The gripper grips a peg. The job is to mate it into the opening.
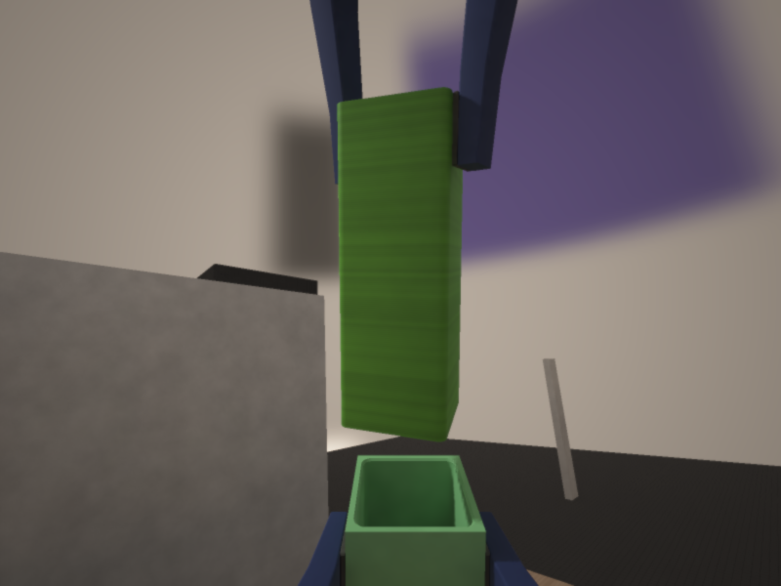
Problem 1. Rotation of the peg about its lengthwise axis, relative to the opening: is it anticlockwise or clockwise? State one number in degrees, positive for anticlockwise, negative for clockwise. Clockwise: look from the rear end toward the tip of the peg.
-18
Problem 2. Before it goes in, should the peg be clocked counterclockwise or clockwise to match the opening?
counterclockwise
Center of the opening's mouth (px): (411, 487)
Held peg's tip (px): (404, 412)
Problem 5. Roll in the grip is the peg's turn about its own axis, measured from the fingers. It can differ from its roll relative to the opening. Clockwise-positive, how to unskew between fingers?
+20°
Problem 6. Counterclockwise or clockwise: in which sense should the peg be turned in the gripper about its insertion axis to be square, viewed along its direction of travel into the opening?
Clockwise
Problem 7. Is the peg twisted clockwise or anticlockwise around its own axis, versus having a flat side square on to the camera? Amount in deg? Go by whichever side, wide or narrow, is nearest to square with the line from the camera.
15° clockwise
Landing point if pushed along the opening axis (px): (404, 477)
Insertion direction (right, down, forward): [0.00, 1.00, 0.09]
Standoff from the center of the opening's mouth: 22 mm
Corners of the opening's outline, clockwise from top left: (364, 459), (453, 459), (474, 525), (355, 525)
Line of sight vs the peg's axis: 66°
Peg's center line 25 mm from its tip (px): (404, 333)
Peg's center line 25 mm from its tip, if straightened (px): (404, 333)
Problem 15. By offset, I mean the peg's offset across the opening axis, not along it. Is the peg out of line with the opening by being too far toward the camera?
No
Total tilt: 0°
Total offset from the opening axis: 5 mm
